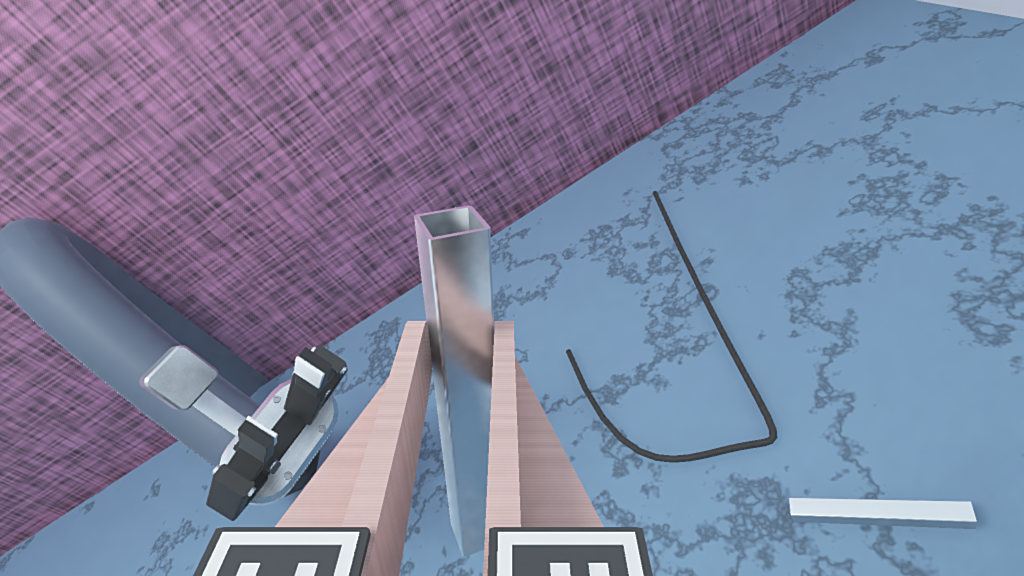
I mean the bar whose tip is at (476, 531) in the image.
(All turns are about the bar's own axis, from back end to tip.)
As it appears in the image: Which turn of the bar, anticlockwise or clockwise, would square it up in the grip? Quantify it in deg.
Clockwise, 22°

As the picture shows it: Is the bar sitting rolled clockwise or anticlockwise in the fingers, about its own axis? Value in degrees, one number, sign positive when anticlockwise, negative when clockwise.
22

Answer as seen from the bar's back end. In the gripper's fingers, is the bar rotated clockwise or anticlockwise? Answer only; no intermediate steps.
Anticlockwise

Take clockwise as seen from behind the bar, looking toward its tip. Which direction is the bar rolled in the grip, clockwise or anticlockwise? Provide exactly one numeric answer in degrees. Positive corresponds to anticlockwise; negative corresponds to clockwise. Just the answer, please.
22

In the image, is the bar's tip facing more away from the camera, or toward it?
Away
